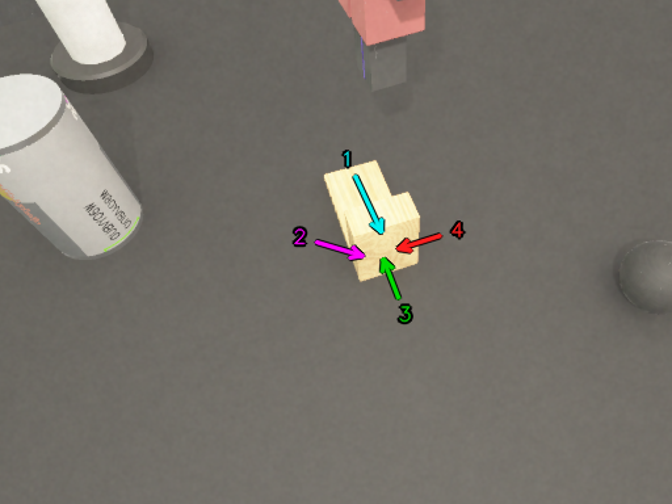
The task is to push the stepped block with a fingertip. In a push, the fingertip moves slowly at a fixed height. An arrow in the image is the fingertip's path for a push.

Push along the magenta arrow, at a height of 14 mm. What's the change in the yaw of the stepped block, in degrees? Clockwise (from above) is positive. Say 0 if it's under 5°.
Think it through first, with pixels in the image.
The push goes from (316, 242) to (361, 255).
In the image, it goes mostly right.
The center of mass is at (375, 225). Projected to the push's height, it's at (376, 230).
The push's line passes below the center of mass.
Pushing right, below the center of mass, turns it counterclockwise.
Answer: -33
